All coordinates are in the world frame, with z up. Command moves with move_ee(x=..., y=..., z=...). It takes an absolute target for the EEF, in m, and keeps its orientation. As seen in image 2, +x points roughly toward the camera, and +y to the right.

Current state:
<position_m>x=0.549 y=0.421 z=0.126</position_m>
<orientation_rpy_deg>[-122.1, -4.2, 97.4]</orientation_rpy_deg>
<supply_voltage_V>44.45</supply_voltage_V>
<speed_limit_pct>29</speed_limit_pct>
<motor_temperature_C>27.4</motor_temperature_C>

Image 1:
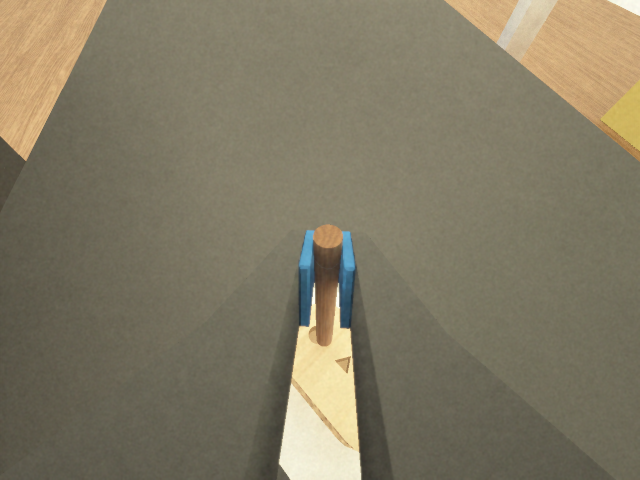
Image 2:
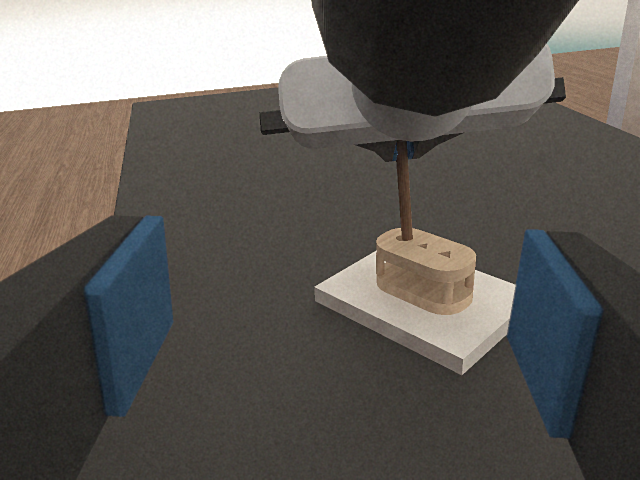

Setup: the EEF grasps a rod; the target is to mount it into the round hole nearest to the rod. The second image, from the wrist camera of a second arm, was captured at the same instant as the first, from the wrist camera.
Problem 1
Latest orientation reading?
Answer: [-122.1, -4.2, 97.4]

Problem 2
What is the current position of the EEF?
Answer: x=0.549 y=0.421 z=0.126

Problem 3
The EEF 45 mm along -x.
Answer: move_ee(x=0.504, y=0.421, z=0.126)

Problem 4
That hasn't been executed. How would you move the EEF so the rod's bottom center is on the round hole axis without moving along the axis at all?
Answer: move_ee(x=0.548, y=0.418, z=0.126)
